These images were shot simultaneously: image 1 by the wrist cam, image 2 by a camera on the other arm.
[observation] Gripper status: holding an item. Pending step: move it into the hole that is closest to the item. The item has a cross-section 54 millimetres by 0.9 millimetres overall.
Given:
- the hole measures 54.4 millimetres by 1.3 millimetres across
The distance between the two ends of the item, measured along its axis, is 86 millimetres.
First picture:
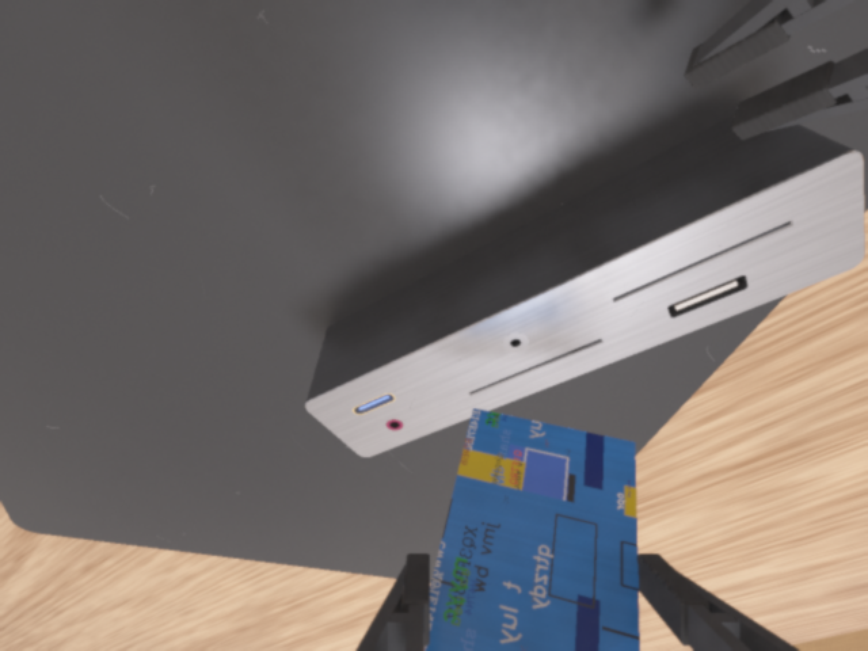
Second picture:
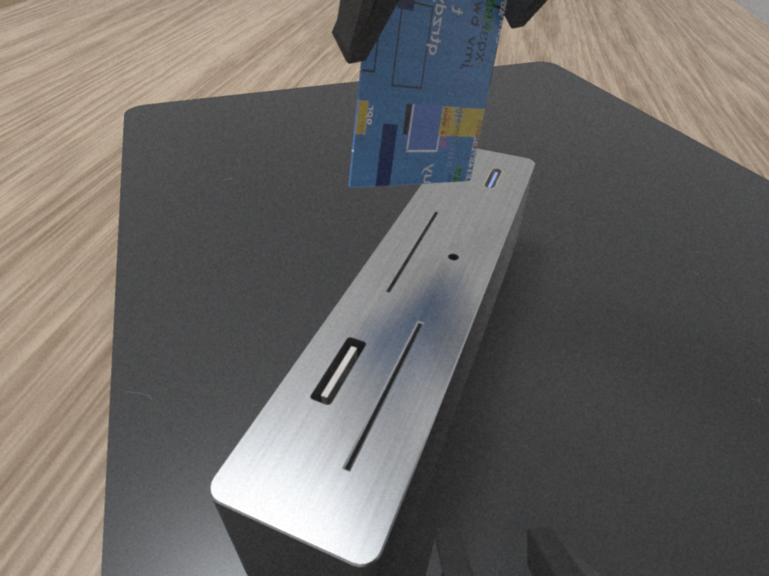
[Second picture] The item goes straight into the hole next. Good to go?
No. Tilt the item's rear end 5° left and 17° to the near side, pivoting on its leading end. Roll it 31° counterclockwise, as seen from its rear end. Shift the item 1.5 mm right and 1.2 mm to the far side. Then guide it straight in.
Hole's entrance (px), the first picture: (532, 368)
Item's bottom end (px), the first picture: (551, 424)
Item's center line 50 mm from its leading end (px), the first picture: (534, 582)
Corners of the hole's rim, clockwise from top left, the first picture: (471, 392), (597, 340), (598, 342), (473, 394)
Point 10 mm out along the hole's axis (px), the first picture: (536, 387)
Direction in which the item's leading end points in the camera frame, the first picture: [0.26, -0.73, 0.63]
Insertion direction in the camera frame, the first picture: [0.00, -0.63, 0.77]
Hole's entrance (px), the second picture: (414, 247)
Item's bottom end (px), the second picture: (414, 184)
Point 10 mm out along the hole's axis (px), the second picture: (416, 225)
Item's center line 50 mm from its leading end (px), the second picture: (441, 17)
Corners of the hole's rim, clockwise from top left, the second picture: (434, 211), (437, 212), (390, 289), (386, 288)
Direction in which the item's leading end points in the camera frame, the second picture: [-0.13, 0.90, 0.43]
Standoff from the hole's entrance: 27.5 mm
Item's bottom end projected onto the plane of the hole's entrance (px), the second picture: (410, 248)
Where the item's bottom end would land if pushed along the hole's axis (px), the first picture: (537, 368)
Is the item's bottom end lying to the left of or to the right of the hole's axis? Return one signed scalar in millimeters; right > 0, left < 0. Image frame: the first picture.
1.8
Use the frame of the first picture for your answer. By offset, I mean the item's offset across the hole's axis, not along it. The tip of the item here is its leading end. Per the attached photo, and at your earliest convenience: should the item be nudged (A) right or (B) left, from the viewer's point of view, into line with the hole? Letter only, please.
B
